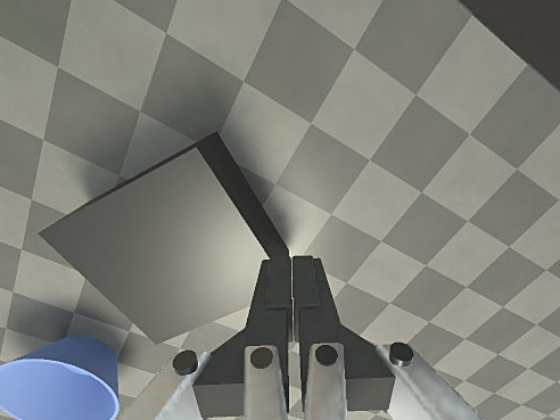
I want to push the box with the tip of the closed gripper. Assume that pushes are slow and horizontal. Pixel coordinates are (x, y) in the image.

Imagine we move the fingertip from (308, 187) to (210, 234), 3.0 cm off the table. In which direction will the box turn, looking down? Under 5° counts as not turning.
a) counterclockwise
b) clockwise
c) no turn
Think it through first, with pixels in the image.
In the image, it goes mostly left.
The center of mass is at (184, 243).
The push's line passes through the center of mass.
Pushing left, through the center of mass, slides it with almost no turn.
Answer: c
